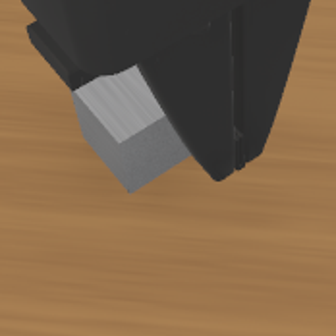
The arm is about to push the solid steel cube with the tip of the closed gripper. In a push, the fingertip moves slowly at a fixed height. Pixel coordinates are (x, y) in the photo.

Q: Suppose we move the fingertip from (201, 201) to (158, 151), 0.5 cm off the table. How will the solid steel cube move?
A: It slides along with almost no turn.
